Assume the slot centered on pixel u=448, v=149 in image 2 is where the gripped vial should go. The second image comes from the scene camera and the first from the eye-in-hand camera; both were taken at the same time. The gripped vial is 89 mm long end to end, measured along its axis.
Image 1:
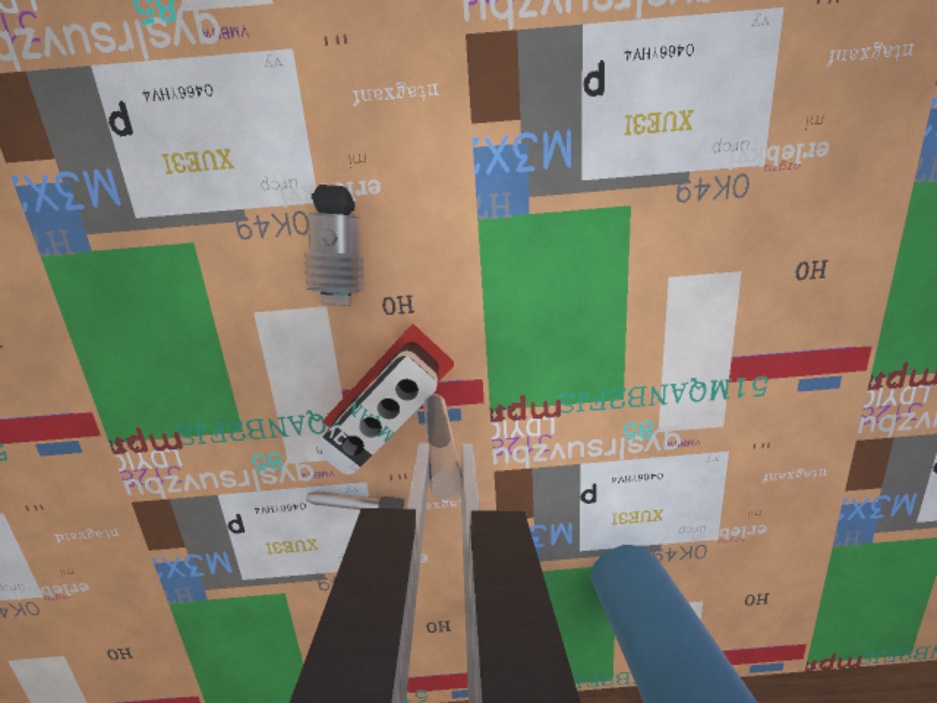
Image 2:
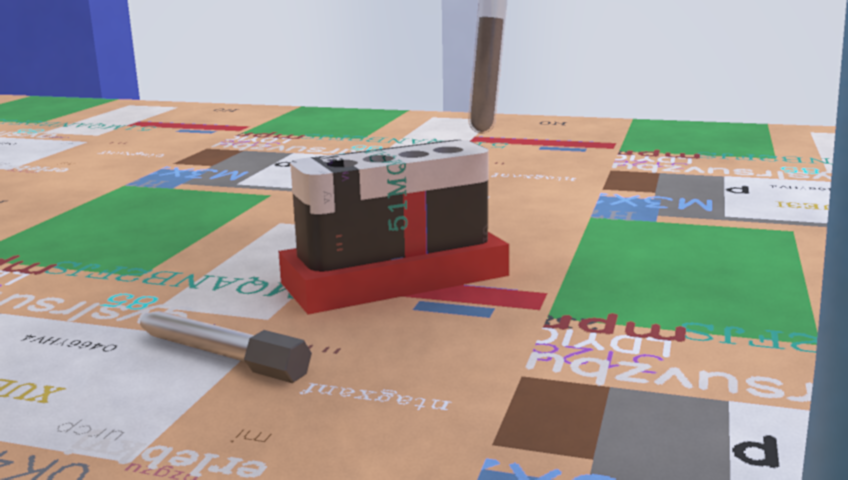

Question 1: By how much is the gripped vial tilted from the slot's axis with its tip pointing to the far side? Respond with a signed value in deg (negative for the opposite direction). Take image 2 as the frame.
2
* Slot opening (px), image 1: (407, 389)
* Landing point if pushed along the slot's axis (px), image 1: (434, 395)
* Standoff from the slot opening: 9.6 mm
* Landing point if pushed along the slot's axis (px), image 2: (480, 154)
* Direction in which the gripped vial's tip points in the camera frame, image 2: [-0.07, 0.93, 0.36]
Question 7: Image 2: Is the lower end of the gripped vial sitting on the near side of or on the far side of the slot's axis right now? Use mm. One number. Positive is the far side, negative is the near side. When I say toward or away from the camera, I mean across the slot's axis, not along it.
-9.3
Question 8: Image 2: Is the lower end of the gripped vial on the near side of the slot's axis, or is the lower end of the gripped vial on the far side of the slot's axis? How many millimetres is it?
9.3 mm to the near side
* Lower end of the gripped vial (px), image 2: (480, 133)
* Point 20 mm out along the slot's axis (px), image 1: (402, 401)
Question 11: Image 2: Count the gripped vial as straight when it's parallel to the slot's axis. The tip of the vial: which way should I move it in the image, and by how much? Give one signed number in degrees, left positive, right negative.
-5°
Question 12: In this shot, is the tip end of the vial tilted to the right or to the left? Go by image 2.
It's tilted to the left.
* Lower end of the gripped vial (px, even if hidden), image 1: (434, 401)
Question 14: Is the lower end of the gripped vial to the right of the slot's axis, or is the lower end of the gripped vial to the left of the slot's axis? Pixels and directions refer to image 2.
Right
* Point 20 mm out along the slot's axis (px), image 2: (447, 106)
